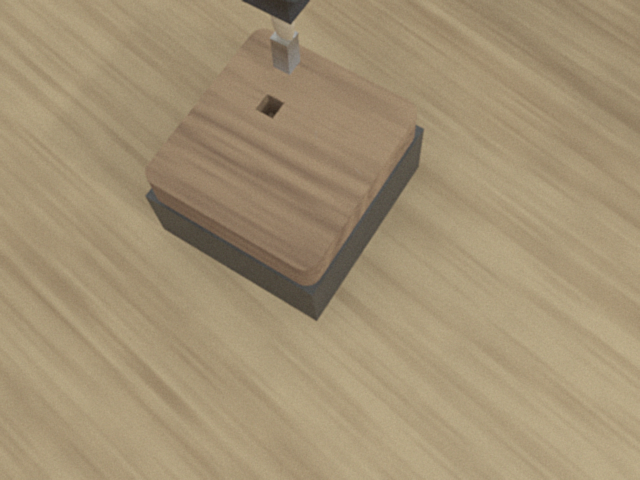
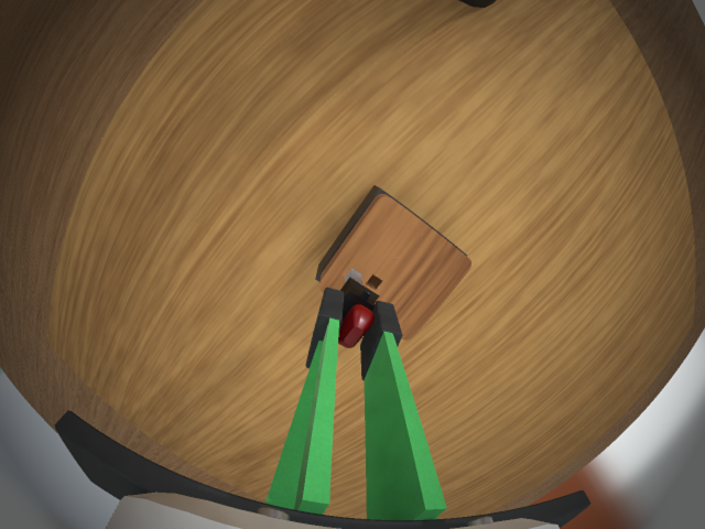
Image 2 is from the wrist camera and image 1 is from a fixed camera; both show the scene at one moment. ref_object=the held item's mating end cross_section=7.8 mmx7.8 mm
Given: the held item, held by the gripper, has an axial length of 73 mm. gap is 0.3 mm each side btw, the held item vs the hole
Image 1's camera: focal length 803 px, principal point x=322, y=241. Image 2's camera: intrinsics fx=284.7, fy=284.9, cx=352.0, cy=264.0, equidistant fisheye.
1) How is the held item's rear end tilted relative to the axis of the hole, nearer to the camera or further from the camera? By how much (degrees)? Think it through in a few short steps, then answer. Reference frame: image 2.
If it were straight, the held item would be seen about 22° from end-on
It's seen about 20° from end-on
Its rear end leans 22 - 20 = 2° nearer to the camera, so its tip points further from the camera
Answer: Nearer, 2 degrees

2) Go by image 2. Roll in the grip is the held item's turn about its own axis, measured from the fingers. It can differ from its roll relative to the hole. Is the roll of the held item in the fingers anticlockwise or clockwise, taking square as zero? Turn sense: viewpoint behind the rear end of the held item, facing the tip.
Clockwise

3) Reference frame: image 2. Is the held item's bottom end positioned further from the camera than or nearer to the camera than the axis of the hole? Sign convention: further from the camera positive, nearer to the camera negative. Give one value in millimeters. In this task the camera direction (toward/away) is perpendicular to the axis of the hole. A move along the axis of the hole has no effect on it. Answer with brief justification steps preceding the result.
Image 2: tip at x=353, y=275, hole at x=374, y=282
Image 1: tip at x=286, y=64, hole at x=269, y=105
Let g be the gap along the axis, d the offset away from image 2's camera, and s the offset to the right in image 2
s ≈ -12.8 mm
In image 2 it looks -8.0 mm out along the axis: 0.4 g + 0.91 d + 0.07 s = -8.0
In image 1 it looks 14.6 mm out along the axis: 0.54 g - 0.04 d - 0.84 s = 14.6
Solving: g = 6.3 mm, d = -10.6 mm
Answer: -10.6

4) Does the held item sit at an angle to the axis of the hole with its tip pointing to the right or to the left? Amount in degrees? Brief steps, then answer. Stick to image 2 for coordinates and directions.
Tip at x=353, y=275
50 mm back along its center line: x=353, y=310
If it were straight, that would be at x=357, y=313
The difference has a component of 3.3 px to the left
At about 2.05 px/mm, that's 3.3 / 2.05 = 1.6 mm
Its rear end leans asin(1.6 / 50) = 2° that way, so its tip points to the right
Answer: Right, 2 degrees

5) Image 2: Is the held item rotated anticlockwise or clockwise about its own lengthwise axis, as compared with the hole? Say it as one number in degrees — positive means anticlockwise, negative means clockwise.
1
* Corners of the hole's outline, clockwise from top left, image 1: x=266, y=93, x=284, y=102, x=272, y=118, x=255, y=108
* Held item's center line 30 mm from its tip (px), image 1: x=282, y=13
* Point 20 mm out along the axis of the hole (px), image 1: x=264, y=77
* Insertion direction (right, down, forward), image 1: [0.04, 0.38, 0.92]
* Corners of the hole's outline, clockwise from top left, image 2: x=372, y=274, x=382, y=280, x=375, y=290, x=365, y=284
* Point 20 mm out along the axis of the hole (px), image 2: x=377, y=295
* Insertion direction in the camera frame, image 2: [-0.04, -0.33, 0.94]
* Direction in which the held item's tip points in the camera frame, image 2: [0.00, -0.31, 0.95]
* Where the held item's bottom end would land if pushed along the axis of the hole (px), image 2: x=352, y=272
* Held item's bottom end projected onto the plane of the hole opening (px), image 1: x=288, y=73

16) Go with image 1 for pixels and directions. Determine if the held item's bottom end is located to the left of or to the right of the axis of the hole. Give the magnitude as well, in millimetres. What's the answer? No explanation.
Right, 9.5 mm
